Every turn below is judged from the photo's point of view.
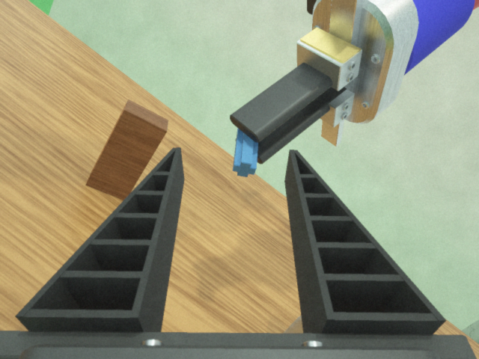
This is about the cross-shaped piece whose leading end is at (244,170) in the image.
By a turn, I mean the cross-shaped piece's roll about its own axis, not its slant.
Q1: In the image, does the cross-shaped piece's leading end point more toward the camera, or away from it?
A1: Toward
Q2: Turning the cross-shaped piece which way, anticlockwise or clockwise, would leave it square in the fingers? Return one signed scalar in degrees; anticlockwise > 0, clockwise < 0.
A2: +19
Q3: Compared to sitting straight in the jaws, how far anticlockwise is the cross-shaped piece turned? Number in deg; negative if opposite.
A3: -19
